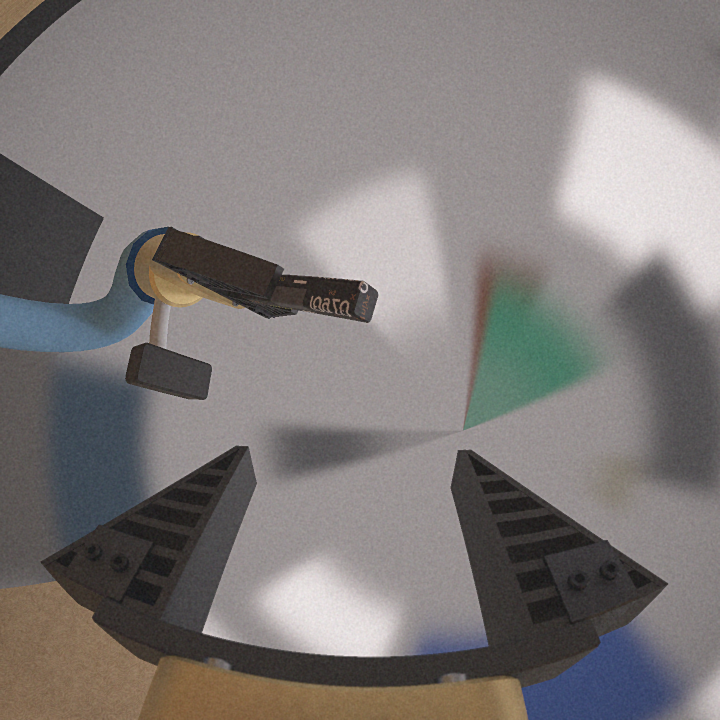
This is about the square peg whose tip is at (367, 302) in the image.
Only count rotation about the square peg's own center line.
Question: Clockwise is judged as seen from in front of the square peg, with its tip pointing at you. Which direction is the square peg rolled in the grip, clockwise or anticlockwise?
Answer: Anticlockwise
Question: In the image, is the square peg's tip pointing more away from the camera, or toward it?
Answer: Toward
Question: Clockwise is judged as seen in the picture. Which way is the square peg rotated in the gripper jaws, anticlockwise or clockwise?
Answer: Anticlockwise
